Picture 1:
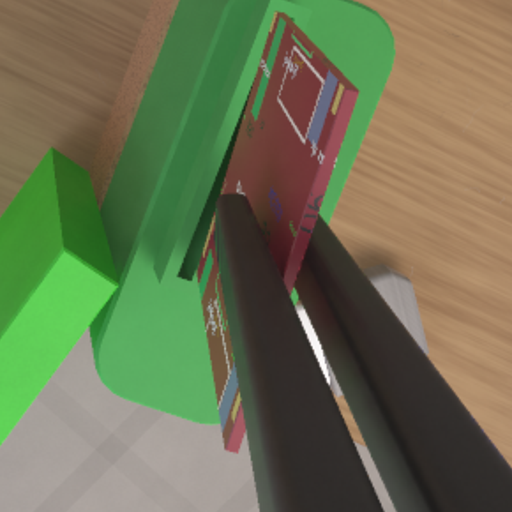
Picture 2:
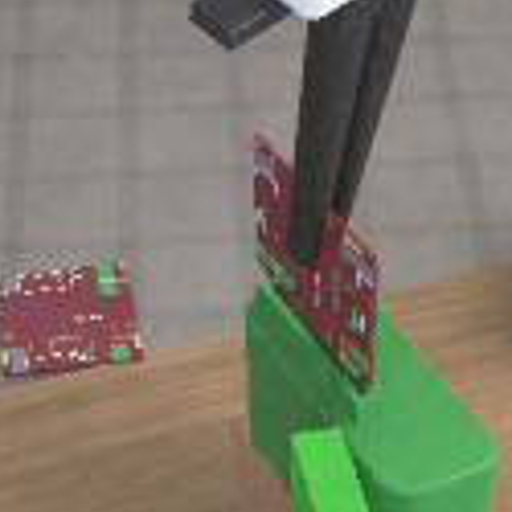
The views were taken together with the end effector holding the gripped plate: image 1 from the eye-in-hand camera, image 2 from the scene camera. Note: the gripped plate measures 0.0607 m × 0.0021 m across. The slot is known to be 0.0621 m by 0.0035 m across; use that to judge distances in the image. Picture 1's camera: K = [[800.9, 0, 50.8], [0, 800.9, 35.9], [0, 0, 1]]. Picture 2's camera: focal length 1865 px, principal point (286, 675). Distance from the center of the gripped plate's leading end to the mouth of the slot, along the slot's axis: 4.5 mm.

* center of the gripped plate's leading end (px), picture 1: (238, 148)
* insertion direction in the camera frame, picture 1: [-0.03, -0.11, 0.99]

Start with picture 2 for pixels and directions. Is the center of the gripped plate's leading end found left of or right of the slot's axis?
left

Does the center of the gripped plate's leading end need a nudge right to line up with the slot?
yes
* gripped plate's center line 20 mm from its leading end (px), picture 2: (313, 278)
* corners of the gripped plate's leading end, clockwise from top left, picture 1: (274, 13), (284, 15), (206, 272), (197, 269)

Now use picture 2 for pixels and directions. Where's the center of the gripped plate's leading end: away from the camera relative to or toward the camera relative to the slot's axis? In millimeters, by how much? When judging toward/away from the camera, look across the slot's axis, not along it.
away, 1 mm

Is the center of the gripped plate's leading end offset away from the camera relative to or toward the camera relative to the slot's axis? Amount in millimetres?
away, 1 mm
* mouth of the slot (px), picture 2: (318, 336)

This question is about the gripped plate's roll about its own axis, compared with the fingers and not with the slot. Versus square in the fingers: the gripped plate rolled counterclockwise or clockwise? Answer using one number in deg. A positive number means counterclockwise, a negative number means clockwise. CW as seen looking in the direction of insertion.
-13
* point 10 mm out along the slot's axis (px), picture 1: (247, 162)

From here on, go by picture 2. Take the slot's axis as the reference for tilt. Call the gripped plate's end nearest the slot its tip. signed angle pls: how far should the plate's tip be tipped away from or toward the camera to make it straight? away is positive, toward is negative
-10°

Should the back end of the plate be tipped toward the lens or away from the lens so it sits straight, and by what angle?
Away from the lens, 10°
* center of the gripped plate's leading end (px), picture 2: (313, 323)
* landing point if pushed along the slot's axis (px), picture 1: (233, 143)

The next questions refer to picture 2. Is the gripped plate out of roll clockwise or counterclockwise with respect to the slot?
counterclockwise

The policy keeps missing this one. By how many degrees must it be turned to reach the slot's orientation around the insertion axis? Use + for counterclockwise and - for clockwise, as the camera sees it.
-7°
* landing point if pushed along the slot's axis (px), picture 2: (313, 335)

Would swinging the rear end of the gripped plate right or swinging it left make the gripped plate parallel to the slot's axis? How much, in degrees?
0°
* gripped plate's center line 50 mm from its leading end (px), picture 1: (282, 267)
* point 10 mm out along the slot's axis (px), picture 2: (318, 310)
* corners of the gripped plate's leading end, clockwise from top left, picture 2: (257, 266), (263, 263), (372, 383), (366, 386)
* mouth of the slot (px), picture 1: (234, 149)
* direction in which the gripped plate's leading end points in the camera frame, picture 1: [0.09, -0.23, 0.97]
